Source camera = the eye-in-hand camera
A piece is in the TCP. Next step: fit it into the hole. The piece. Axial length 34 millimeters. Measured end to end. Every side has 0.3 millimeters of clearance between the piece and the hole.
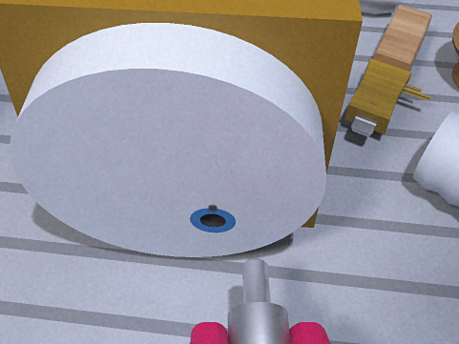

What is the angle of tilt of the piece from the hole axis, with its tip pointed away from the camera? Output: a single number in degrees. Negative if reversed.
0
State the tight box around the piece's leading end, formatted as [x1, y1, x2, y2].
[245, 258, 263, 266]
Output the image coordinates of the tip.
[254, 262]
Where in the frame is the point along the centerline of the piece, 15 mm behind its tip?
[258, 335]
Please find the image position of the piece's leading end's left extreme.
[245, 262]
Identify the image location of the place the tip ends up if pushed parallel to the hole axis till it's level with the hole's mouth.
[255, 216]
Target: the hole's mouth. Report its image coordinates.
[212, 220]
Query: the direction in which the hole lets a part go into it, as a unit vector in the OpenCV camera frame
[0.08, -0.68, 0.73]
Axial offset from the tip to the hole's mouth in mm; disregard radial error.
11.0 mm
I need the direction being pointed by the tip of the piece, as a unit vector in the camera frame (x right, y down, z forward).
[0.00, -0.69, 0.72]
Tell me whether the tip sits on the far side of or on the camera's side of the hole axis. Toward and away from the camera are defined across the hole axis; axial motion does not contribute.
camera's side
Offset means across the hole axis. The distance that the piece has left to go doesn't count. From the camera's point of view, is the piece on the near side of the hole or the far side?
The near side.
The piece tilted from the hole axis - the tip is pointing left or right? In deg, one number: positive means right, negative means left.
-4
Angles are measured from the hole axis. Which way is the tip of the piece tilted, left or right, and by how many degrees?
Left, 4 degrees
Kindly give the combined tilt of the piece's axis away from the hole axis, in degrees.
4°
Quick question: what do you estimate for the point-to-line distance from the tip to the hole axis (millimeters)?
10.3 mm
